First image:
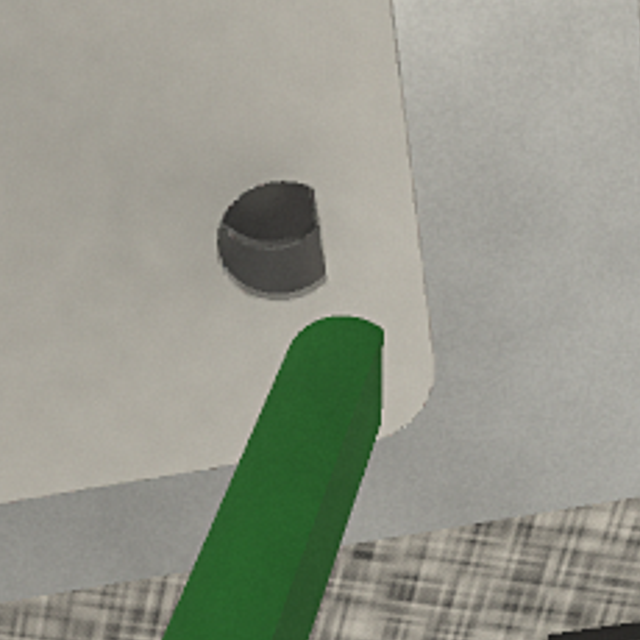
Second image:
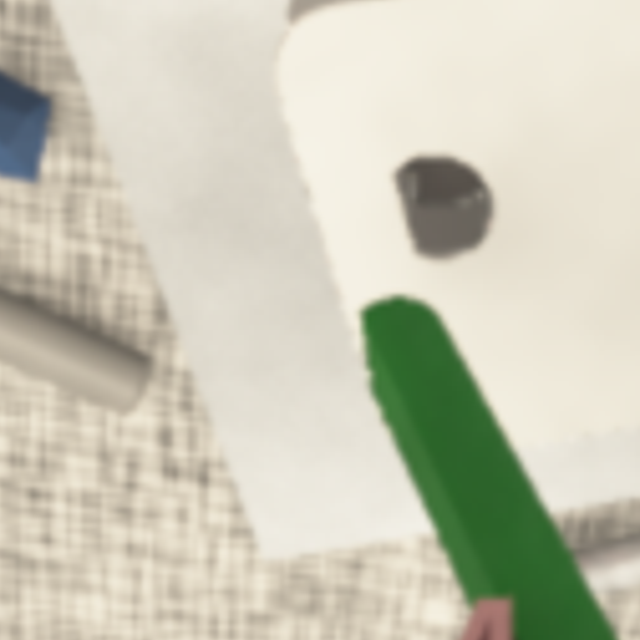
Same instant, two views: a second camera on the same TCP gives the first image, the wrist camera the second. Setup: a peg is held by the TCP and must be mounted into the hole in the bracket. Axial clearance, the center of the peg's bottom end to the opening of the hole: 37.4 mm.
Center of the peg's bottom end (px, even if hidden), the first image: [347, 370]
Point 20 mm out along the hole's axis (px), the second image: [432, 273]
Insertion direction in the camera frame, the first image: [-0.07, -0.54, 0.84]
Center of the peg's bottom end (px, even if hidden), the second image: [393, 343]

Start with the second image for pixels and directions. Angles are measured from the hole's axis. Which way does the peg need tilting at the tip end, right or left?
Right

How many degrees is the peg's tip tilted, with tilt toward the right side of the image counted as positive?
-15°

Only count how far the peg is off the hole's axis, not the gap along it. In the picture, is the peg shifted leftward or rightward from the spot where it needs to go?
It's shifted leftward.
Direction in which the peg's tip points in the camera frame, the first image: [0.21, -0.55, 0.81]
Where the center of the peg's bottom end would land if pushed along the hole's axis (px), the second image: [406, 213]
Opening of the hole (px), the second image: [437, 208]

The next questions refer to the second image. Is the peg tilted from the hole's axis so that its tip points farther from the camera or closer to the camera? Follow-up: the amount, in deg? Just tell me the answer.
Farther, 4°
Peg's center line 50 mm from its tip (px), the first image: [254, 616]
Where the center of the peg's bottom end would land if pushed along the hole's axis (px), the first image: [317, 236]
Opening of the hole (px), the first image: [281, 242]

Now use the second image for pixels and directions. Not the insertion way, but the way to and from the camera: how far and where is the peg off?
1 mm too far from the camera

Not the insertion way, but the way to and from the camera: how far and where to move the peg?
1 mm closer to the camera

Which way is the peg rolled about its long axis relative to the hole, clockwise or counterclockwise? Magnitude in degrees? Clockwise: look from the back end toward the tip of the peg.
Clockwise, 8°

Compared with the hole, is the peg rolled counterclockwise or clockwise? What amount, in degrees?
Clockwise, 8°
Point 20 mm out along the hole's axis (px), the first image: [294, 310]
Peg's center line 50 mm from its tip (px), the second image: [497, 551]
